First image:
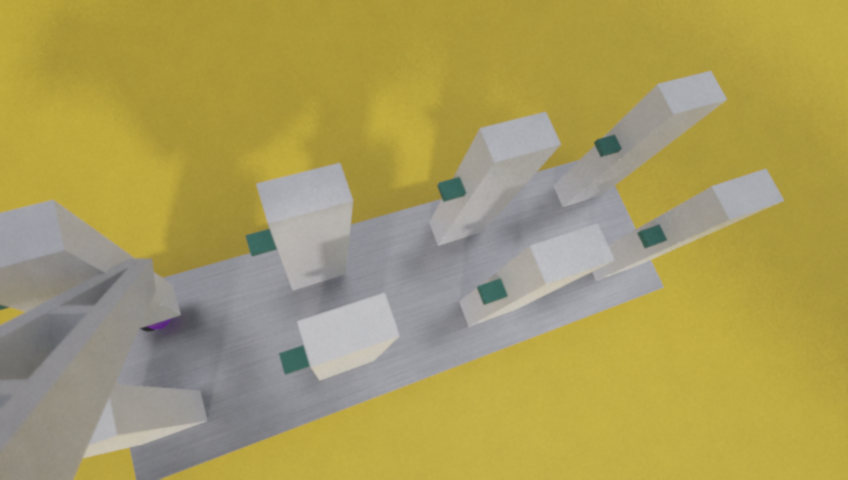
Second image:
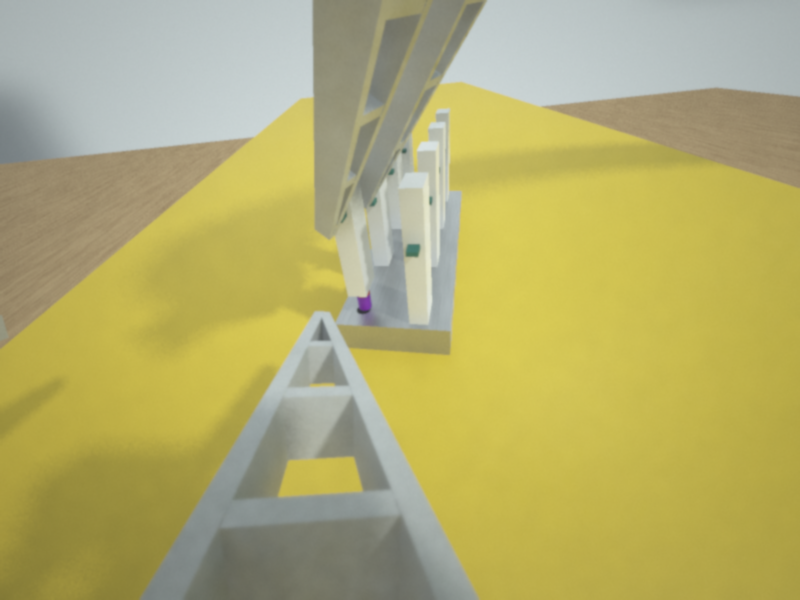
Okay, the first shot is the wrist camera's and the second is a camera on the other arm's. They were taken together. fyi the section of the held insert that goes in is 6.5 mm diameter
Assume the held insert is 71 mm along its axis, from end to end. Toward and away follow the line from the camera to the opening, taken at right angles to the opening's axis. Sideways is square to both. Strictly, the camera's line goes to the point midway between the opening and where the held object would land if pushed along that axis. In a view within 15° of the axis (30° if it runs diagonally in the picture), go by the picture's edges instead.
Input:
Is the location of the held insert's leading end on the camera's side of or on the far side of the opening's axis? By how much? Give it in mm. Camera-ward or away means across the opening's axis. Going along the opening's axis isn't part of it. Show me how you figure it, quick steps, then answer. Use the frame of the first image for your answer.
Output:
The first image: tip at [158, 317], opening at [149, 319]
The second image: tip at [365, 306], opening at [363, 309]
Let g be the gap along the axis, d the offset away from the first image's camera, and s the offset downward in the first image
s ≈ -1.3 mm
In the first image it looks -1.7 mm out along the axis: 0.35 g + 0.94 d + 0.01 s = -1.7
In the second image it looks 1.3 mm out along the axis: 0.79 g - 0.26 d - 0.56 s = 1.3
Solving: g = 0.1 mm, d = -1.8 mm
Answer: 1.8 mm to the camera's side

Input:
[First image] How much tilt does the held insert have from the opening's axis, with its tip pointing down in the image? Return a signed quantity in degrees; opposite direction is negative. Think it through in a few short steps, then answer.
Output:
Tip at [158, 317]
50 mm back along its center line: [69, 275]
If it were straight, that would be at [69, 275]
The difference has a component of 0.0 px up in the image
At about 5.93 px/mm, that's 0.0 / 5.93 = 0.0 mm
Its back end leans asin(0.0 / 50) = 0° that way
Answer: 0

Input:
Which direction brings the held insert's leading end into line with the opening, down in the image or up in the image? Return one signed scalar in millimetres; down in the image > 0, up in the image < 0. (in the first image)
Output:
1.3

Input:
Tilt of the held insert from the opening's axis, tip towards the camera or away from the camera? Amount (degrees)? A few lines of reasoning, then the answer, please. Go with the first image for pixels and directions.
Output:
Tip at [158, 317]
50 mm back along its center line: [69, 275]
If it were straight, that would be at [69, 275]
The difference has a component of 0.0 px away from the camera
At about 5.56 px/mm, that's 0.0 / 5.56 = 0.0 mm
Its back end leans asin(0.0 / 50) = 0° that way
Answer: 0 deg
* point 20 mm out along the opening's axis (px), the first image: [121, 306]
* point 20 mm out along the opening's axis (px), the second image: [356, 273]
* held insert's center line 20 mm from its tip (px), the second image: [358, 270]
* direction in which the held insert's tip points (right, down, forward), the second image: [0.08, 0.79, 0.61]
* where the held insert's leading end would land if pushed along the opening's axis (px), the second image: [365, 306]
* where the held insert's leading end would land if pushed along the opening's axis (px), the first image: [158, 317]

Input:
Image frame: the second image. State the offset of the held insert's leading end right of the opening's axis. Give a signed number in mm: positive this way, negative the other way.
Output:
1.1
